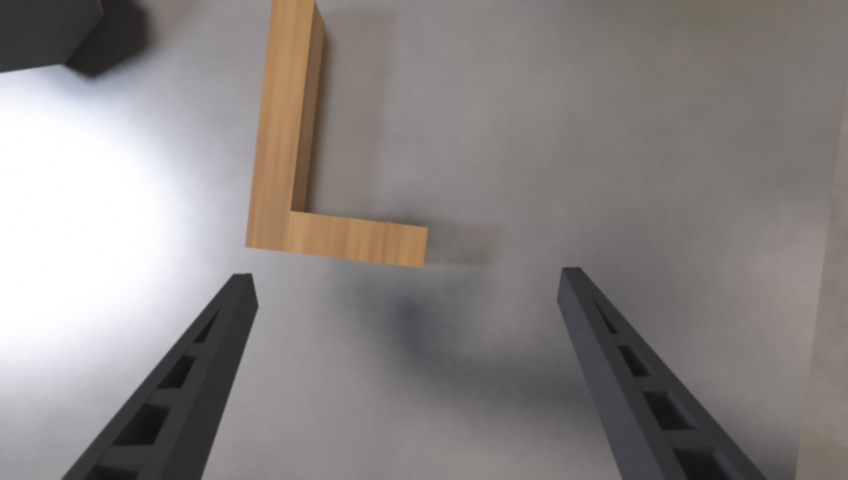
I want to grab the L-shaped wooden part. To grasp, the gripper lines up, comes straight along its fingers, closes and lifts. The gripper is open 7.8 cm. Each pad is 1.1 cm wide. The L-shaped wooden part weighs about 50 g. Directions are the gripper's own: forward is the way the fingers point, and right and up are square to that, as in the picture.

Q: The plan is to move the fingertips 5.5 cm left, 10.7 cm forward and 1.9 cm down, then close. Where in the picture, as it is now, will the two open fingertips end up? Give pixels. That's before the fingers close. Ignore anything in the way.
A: (194, 179) and (371, 177)

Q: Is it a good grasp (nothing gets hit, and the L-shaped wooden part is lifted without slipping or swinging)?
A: Yes
